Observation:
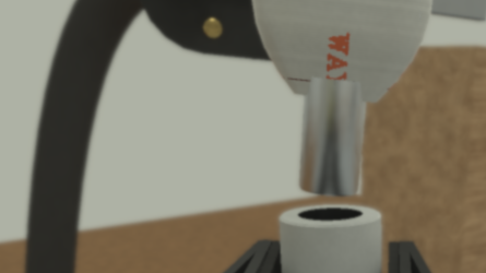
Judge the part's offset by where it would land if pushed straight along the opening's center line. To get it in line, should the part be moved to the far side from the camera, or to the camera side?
To the far side from the camera, 4.1 mm.
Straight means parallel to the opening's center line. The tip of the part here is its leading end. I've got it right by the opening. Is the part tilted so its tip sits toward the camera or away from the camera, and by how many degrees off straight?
Tip away from the camera, 2.1°
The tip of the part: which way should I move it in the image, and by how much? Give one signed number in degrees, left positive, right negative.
-6.0°
